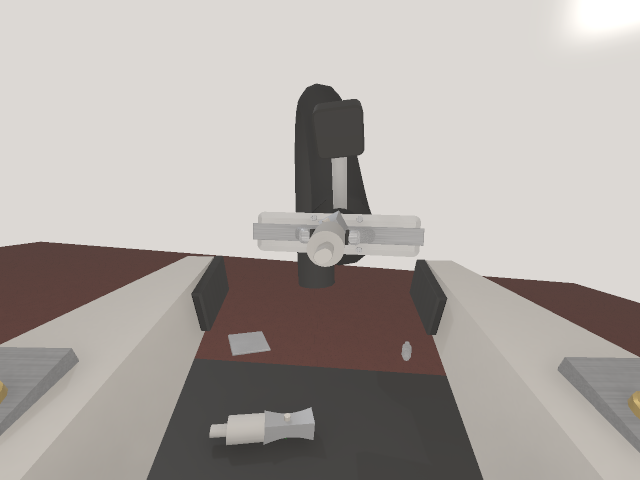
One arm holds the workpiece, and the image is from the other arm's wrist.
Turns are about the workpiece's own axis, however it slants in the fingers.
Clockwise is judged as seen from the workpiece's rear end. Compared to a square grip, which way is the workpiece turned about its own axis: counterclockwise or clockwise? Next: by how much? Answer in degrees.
29° clockwise
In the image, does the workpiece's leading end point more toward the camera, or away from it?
Toward
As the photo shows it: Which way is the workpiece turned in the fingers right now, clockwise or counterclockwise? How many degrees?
29° counterclockwise
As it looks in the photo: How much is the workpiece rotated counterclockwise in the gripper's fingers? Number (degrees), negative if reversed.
29
